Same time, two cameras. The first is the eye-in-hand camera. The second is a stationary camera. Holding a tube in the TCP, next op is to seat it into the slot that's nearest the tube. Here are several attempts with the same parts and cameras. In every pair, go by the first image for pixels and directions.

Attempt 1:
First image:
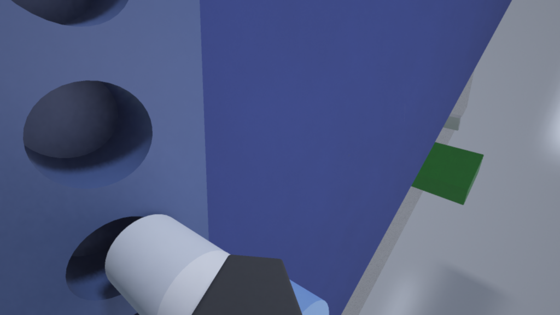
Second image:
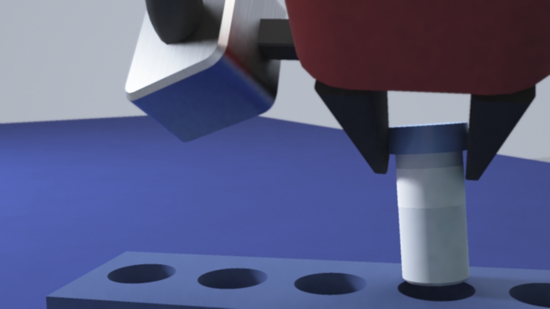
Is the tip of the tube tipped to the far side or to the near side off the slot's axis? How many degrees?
2° to the far side
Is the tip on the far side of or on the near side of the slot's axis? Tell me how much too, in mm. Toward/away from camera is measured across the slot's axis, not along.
1.4 mm to the far side
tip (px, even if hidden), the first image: (145, 249)
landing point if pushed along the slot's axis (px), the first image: (143, 246)
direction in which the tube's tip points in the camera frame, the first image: [-0.79, -0.24, 0.57]

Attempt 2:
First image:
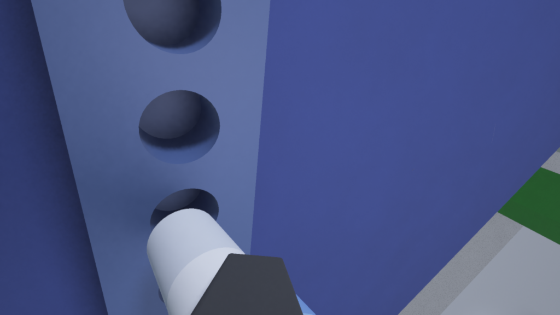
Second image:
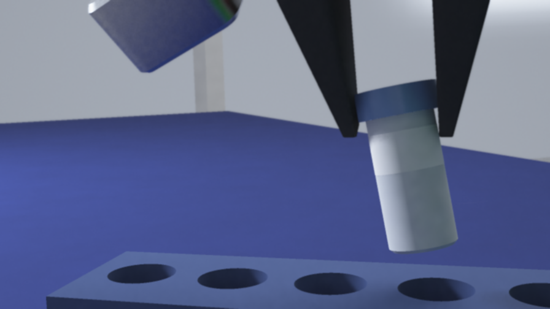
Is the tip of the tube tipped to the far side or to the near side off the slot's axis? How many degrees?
9° to the far side
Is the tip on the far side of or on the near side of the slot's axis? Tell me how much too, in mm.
3.9 mm to the near side
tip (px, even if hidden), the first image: (183, 239)
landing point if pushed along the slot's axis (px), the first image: (173, 212)
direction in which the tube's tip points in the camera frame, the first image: [-0.57, -0.25, 0.79]

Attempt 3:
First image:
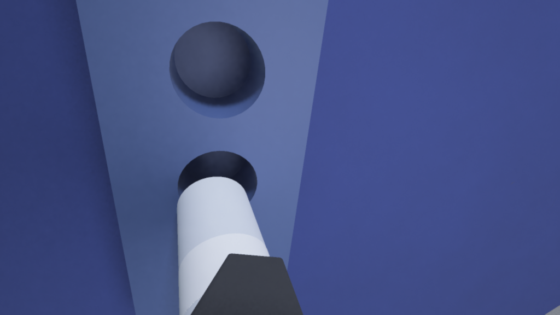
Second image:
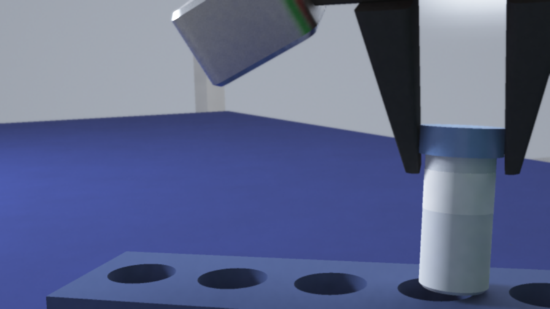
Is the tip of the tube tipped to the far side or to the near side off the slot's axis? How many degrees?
3° to the near side
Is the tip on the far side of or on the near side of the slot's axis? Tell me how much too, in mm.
4.6 mm to the far side
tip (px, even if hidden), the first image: (213, 203)
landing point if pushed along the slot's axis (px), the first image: (212, 200)
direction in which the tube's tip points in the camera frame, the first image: [-0.32, -0.49, 0.81]

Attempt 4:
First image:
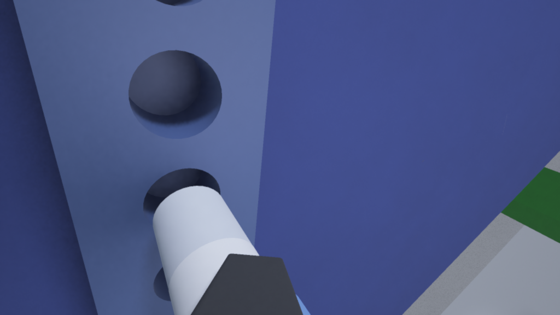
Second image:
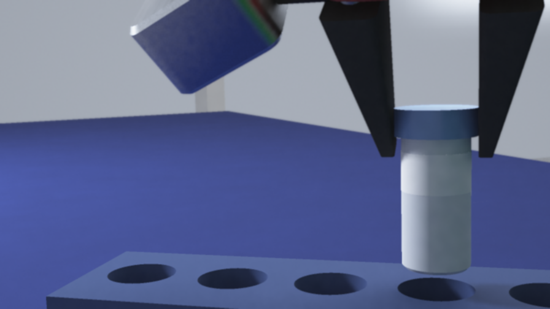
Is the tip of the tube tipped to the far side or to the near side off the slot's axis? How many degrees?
0°
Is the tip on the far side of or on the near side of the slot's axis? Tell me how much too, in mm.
0.0 mm
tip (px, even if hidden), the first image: (190, 214)
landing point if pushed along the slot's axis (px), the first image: (184, 201)
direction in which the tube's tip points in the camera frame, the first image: [-0.50, -0.42, 0.76]

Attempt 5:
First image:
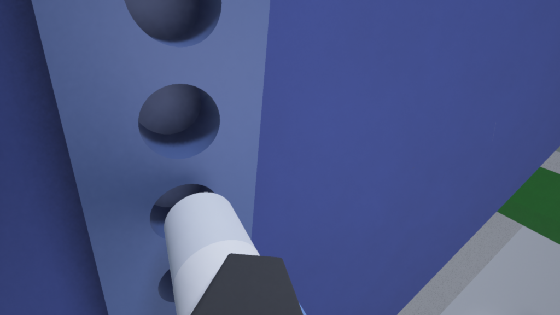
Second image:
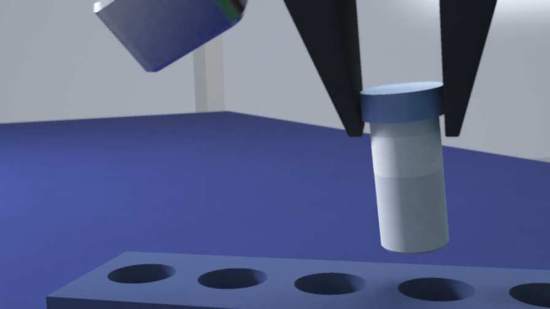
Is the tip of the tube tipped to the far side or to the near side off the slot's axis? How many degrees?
5° to the far side
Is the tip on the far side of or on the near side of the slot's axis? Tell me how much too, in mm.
5.4 mm to the near side
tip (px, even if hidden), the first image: (200, 220)
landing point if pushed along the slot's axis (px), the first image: (189, 197)
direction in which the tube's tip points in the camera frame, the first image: [-0.43, -0.37, 0.82]
